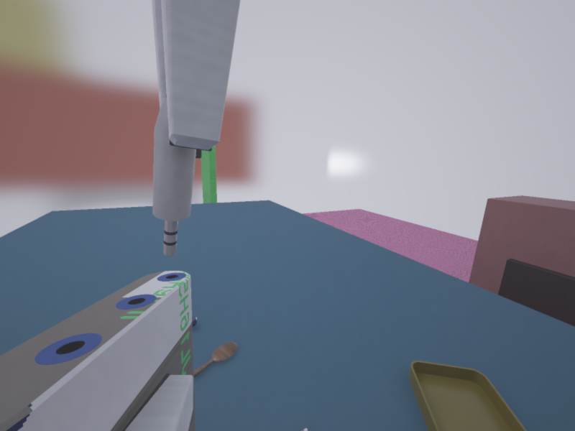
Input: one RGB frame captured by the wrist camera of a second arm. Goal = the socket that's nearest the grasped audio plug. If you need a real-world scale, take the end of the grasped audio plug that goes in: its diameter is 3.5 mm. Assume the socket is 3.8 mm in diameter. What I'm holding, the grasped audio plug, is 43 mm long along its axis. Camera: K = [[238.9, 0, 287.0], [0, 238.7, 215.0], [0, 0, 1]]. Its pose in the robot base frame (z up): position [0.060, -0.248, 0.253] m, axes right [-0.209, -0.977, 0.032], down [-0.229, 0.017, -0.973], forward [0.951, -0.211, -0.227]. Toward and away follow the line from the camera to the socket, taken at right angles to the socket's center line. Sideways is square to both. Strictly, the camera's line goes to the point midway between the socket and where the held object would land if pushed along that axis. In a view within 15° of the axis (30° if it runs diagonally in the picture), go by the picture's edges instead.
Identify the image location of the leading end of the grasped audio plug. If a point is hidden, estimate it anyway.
[169, 253]

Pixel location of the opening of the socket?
[172, 276]

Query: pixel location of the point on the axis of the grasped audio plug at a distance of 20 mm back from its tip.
[173, 193]

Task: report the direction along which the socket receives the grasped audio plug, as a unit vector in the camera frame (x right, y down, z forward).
[0.00, 1.00, 0.08]

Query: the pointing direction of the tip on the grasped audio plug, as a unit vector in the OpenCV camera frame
[-0.24, 0.89, 0.39]

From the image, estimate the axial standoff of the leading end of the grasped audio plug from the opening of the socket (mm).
8.5

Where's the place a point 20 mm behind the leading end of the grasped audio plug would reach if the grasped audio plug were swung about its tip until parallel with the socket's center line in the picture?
[167, 187]

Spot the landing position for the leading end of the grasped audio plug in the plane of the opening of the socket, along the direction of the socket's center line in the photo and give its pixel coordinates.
[170, 281]

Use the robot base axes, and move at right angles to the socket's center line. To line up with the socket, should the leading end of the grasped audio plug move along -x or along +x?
+x

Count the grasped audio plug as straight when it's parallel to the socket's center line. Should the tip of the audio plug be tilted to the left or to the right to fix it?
The tip should be tilted to the right.

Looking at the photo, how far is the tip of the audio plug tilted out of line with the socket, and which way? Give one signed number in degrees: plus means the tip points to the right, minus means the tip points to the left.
-4°

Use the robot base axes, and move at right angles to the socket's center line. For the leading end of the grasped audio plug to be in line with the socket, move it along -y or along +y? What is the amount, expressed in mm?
0.6 mm +y

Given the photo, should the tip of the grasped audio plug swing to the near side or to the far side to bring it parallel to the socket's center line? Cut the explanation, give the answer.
near side

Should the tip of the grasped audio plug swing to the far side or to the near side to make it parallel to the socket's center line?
near side

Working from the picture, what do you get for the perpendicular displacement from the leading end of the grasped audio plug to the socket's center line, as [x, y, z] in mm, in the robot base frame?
[4.2, 0.6, -0.6]

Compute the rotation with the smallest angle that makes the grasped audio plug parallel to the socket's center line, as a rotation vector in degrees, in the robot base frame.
[-10, 22, 2]

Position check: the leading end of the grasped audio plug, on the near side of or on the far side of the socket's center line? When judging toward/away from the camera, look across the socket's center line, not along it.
near side

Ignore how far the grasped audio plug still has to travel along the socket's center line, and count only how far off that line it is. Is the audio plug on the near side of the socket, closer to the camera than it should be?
Yes
